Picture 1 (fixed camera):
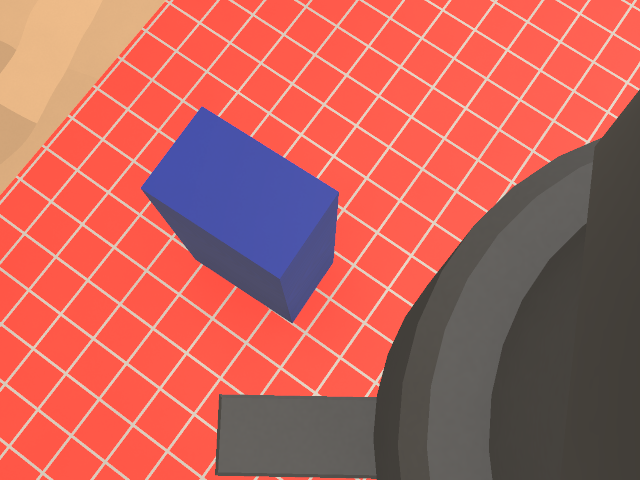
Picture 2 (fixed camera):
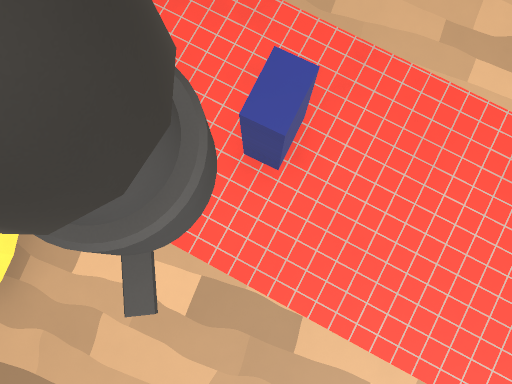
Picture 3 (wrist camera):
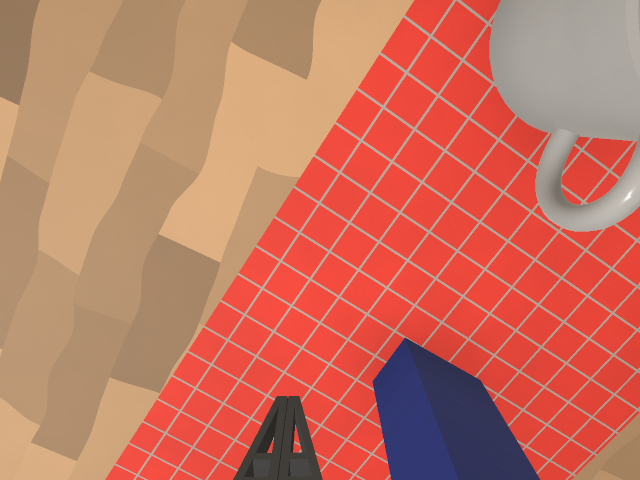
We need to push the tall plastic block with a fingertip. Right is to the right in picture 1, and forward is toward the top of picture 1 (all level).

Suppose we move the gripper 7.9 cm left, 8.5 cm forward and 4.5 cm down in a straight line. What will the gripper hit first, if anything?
The tall plastic block
